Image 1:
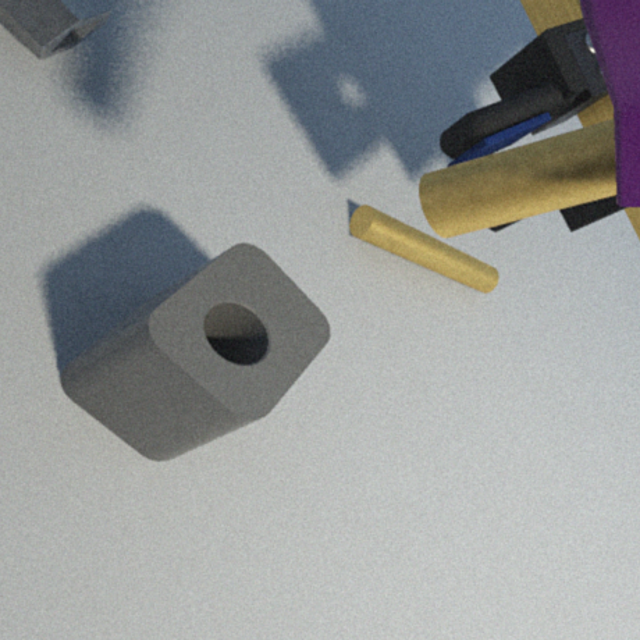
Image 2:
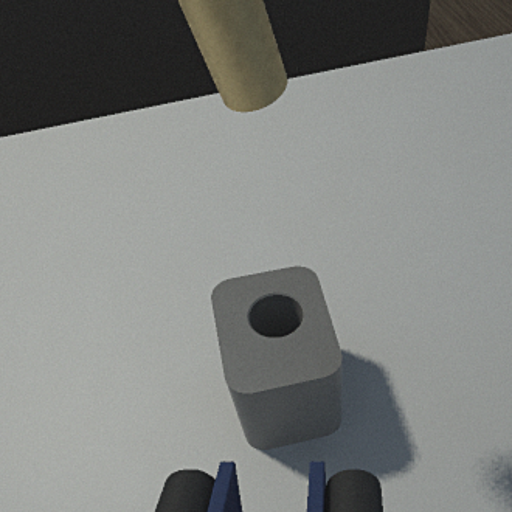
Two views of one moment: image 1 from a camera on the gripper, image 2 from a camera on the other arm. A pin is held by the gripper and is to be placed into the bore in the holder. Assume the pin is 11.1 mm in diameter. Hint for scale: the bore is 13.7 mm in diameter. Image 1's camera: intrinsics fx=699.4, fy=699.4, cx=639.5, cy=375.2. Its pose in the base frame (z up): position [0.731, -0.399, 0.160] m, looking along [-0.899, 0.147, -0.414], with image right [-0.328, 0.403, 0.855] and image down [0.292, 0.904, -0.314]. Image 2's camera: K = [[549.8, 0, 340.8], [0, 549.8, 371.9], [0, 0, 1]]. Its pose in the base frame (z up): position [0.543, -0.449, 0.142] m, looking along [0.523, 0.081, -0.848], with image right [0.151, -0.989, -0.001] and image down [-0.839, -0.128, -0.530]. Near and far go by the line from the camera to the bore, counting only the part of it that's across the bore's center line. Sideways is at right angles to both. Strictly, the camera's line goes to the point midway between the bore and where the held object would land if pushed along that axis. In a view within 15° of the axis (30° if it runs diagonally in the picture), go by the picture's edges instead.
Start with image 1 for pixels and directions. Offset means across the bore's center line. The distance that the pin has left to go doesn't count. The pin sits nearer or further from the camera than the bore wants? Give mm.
Nearer, 0.7 mm.
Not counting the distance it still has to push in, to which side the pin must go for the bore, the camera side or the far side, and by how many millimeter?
To the far side, 0.7 mm.
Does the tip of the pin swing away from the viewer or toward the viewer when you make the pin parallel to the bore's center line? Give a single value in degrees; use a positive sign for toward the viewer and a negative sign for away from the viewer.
-4
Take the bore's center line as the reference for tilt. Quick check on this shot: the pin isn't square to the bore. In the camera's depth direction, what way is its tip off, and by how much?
Toward the camera, 4°
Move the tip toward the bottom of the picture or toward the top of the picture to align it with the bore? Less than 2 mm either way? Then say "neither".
Down
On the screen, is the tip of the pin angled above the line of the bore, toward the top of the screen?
Yes
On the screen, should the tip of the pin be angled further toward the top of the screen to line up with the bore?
No
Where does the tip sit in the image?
[438, 205]
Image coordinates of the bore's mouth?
[238, 332]
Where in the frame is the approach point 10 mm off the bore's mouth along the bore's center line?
[269, 316]
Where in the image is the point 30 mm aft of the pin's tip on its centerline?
[602, 160]
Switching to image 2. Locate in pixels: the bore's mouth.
[275, 314]
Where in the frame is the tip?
[254, 88]
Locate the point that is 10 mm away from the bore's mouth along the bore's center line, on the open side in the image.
[271, 288]
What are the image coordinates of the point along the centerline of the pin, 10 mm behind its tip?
[231, 27]
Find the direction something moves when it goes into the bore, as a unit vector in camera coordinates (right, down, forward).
[0.00, 0.53, 0.85]
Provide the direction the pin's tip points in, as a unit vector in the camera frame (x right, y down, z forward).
[0.20, 0.45, 0.87]
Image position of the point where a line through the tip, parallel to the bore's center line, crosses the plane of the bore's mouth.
[285, 312]
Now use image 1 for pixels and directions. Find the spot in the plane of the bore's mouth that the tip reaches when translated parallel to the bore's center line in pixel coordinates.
[228, 324]
